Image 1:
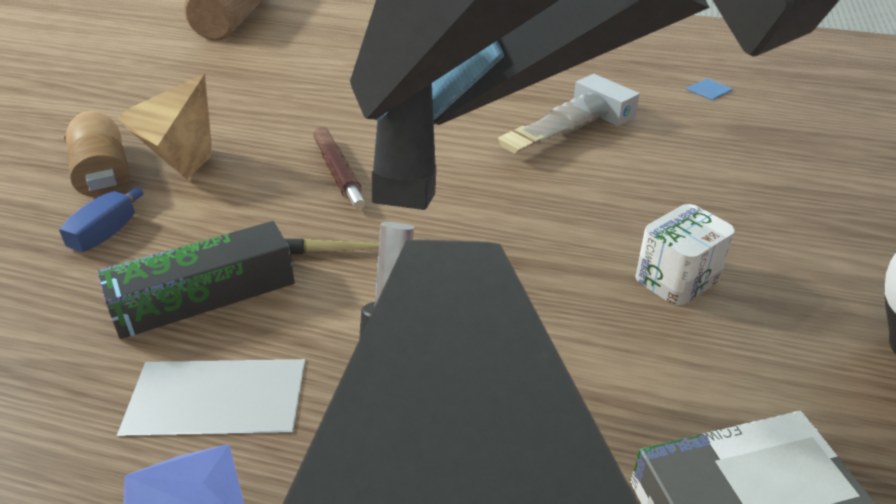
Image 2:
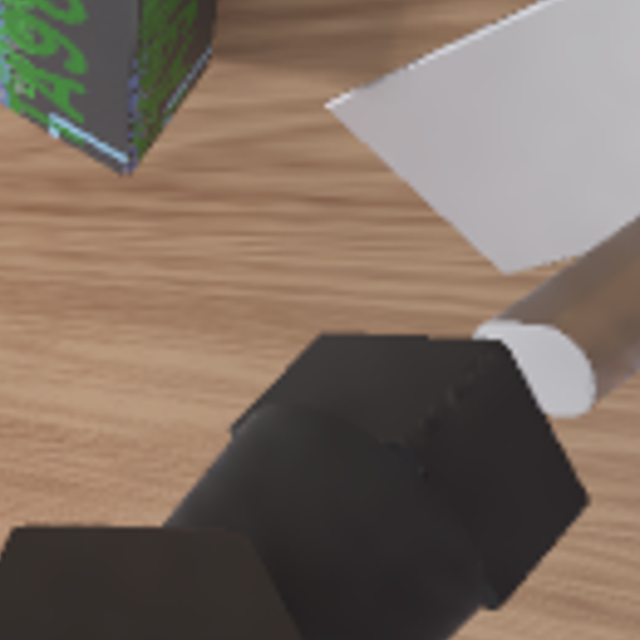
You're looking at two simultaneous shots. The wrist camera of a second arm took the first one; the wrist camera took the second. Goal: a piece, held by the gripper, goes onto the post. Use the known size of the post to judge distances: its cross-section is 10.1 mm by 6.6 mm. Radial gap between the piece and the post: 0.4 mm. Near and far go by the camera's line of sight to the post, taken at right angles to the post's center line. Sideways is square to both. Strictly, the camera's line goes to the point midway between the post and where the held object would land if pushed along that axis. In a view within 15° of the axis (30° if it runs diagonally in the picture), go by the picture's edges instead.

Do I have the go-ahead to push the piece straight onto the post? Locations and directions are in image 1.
No. Swing the piece's rear end 3 degrees right and 11 degrees farther from the camera, pivoting on its leading end. Shift the piece 1.2 mm left and 1.0 mm closer to the camera. Then slide it straight on.

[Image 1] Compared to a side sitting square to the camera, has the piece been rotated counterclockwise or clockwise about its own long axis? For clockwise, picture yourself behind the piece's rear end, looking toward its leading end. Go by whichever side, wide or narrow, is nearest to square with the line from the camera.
clockwise

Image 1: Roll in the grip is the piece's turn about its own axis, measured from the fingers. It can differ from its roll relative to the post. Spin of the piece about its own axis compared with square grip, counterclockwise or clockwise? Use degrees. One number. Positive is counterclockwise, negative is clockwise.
33
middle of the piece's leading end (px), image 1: (403, 198)
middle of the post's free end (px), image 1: (397, 225)
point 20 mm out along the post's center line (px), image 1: (402, 158)
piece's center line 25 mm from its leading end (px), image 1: (405, 116)
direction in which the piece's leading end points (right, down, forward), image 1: [-0.05, 0.89, 0.46]
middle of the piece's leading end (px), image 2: (452, 414)
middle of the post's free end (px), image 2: (531, 369)
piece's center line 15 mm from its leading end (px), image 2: (302, 579)
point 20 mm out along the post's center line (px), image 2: (315, 528)
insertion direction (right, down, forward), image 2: [0.74, -0.51, 0.44]
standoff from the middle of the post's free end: 8.1 mm
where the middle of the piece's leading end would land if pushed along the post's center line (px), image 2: (537, 352)
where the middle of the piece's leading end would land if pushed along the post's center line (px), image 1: (401, 225)
